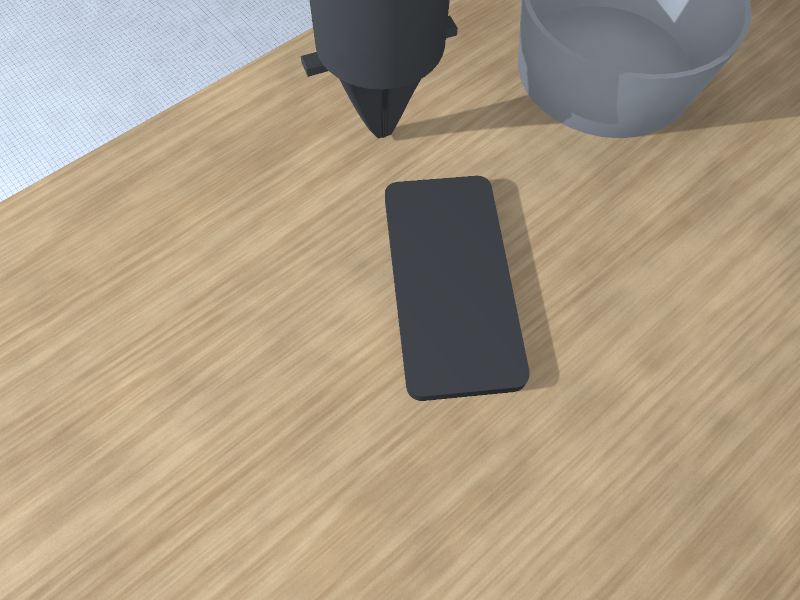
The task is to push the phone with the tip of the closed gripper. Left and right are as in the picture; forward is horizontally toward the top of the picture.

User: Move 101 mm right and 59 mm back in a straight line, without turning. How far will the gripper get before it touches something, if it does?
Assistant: About 63 mm
